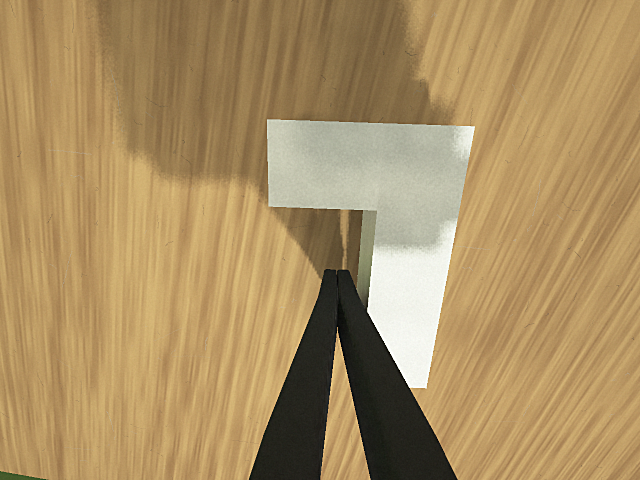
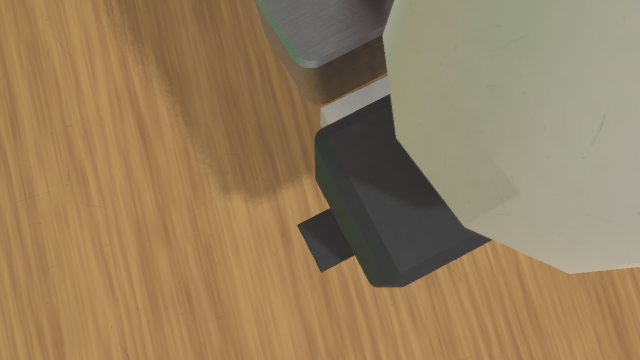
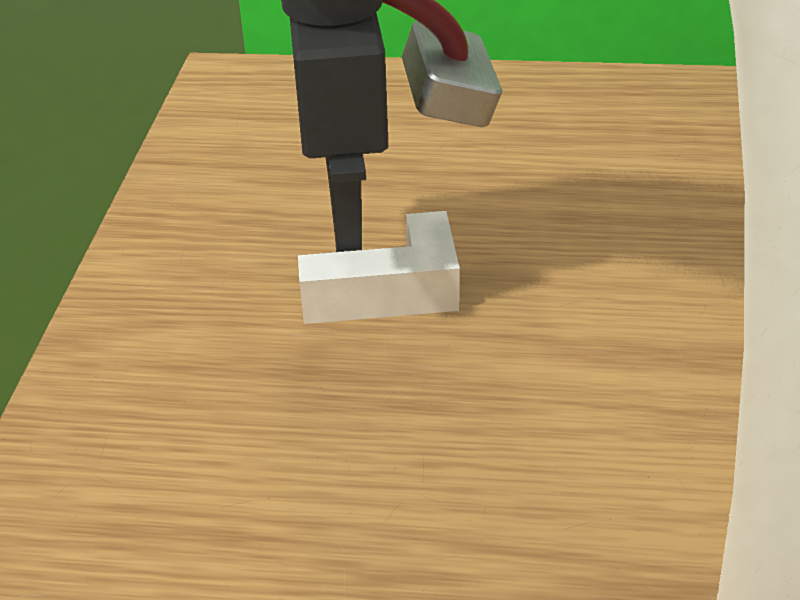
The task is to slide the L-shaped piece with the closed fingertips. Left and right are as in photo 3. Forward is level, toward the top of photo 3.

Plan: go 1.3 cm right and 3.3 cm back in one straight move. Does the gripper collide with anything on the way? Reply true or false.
true
